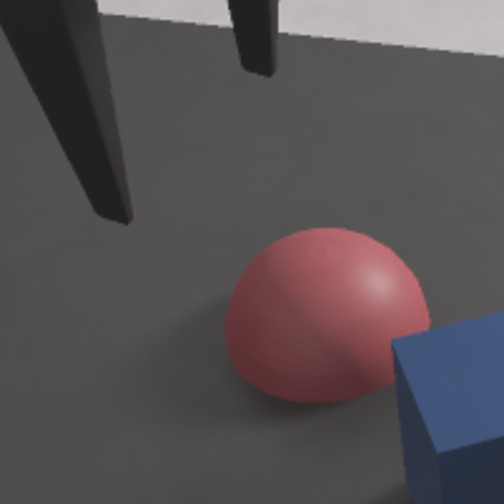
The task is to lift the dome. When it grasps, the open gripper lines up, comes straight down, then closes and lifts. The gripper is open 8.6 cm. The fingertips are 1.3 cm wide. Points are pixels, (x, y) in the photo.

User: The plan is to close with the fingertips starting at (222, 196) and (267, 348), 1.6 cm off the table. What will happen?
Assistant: A finger hits the dome on the way in.
